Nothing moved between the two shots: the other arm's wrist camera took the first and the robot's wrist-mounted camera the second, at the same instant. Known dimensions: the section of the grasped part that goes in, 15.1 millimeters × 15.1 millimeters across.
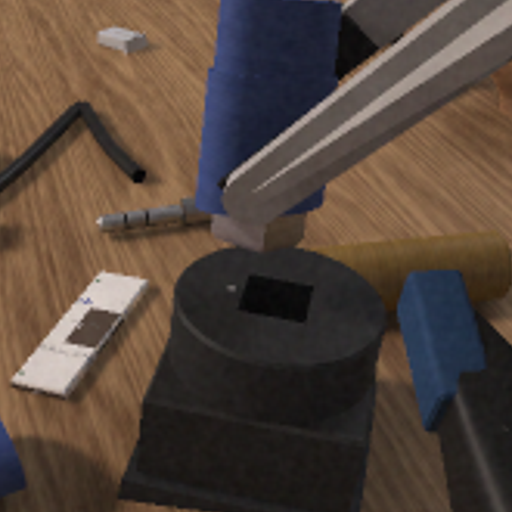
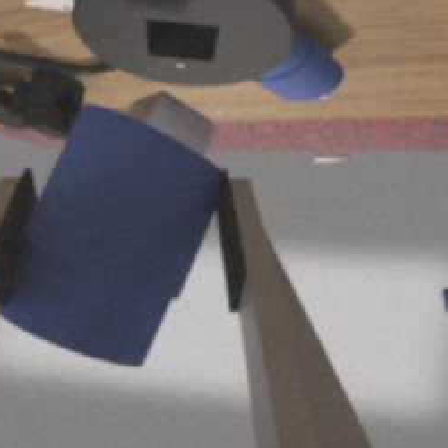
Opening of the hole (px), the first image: [276, 298]
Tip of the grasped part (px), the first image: [256, 242]
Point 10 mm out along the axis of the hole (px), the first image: [282, 262]
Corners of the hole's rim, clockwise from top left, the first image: [249, 273], [313, 286], [305, 323], [237, 310]
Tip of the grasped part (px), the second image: [174, 109]
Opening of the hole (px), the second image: [181, 41]
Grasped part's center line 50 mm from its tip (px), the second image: [82, 317]
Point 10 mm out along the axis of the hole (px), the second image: [176, 80]
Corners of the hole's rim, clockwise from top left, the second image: [145, 18], [219, 26], [213, 62], [147, 55]
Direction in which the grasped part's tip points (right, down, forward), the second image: [0.39, -0.88, 0.29]
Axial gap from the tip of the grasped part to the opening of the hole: 14 mm
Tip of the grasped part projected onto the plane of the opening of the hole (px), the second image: [180, 55]
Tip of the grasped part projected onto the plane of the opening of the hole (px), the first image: [249, 292]
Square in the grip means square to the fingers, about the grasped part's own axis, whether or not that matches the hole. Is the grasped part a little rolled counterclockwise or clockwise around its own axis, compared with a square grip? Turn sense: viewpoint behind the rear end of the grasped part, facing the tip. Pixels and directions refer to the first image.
Clockwise
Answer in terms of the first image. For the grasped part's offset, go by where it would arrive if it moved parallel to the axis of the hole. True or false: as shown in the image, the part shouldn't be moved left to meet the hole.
True
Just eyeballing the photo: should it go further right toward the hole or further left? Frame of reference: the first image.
It should go further right.
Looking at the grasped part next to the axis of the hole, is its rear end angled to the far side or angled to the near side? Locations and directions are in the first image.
Far side
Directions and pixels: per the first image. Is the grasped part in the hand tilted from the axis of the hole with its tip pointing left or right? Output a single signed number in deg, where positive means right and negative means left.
1
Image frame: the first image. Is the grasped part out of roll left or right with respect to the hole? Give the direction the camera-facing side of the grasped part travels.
Left
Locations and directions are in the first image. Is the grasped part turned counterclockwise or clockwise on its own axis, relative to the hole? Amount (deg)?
Clockwise, 31°
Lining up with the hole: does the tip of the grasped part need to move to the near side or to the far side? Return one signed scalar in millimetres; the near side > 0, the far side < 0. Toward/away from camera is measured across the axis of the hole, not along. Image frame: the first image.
0
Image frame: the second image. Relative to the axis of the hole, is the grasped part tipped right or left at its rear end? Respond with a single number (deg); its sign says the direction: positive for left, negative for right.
16
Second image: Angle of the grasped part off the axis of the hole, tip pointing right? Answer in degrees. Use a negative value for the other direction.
16
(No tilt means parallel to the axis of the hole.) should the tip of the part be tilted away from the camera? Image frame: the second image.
yes
